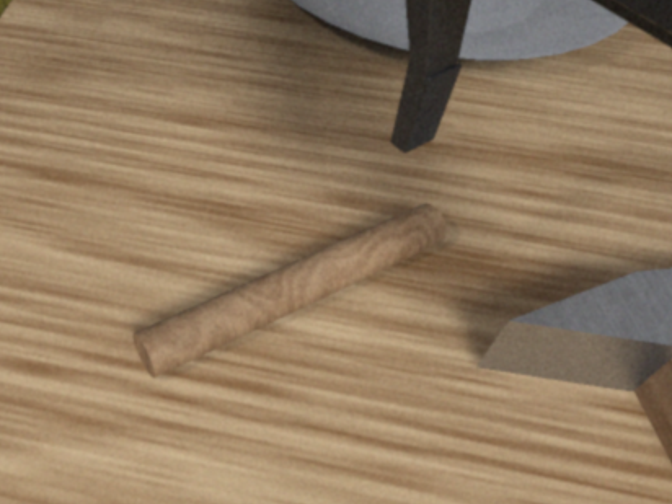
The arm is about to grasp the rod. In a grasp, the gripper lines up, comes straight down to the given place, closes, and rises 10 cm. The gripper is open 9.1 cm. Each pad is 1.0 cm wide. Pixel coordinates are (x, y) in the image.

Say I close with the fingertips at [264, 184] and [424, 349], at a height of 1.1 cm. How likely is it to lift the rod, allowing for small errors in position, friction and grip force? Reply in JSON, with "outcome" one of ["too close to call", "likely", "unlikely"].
{"outcome": "too close to call"}
